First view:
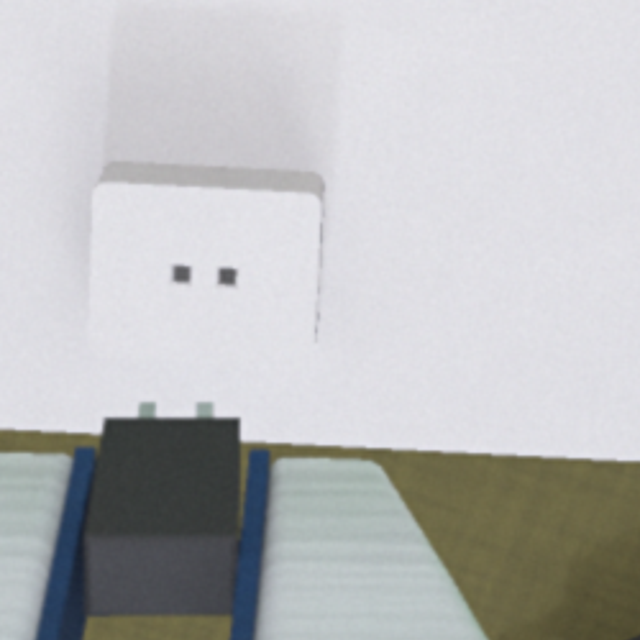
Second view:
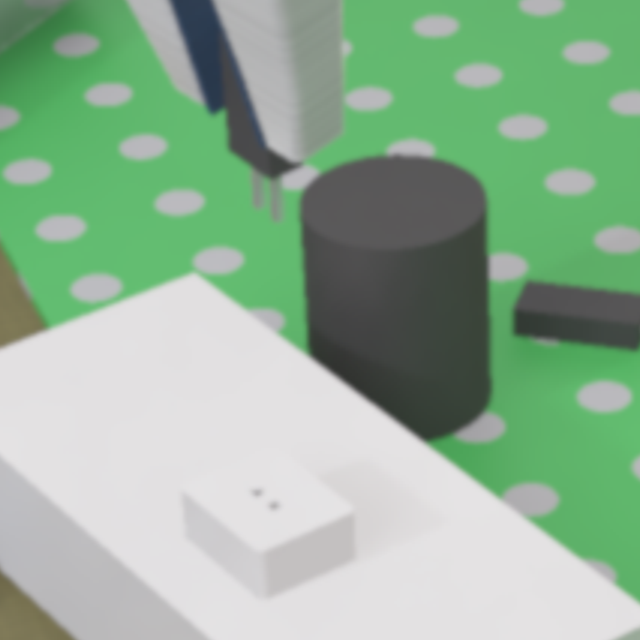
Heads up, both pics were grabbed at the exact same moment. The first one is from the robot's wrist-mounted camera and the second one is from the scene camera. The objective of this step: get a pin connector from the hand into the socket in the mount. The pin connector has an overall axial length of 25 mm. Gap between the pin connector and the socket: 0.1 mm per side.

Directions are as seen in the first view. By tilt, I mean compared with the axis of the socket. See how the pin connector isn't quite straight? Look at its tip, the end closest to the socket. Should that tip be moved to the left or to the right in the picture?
Right
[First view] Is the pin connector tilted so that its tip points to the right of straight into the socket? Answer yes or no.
no
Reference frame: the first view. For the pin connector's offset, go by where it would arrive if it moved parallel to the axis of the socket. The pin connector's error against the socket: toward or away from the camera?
Toward
